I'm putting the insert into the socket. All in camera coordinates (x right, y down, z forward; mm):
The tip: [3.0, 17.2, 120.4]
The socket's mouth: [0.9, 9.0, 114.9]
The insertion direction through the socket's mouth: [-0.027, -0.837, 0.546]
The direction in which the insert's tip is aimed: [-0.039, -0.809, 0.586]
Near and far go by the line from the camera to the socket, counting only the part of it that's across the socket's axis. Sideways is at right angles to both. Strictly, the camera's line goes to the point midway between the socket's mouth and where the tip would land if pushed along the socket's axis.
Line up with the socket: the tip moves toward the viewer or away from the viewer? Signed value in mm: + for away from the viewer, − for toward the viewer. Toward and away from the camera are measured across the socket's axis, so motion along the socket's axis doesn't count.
-9.2

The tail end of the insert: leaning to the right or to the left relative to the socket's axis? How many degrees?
right, 1 degree

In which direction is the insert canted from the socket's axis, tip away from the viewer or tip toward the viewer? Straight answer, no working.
away

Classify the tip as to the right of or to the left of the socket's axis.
right
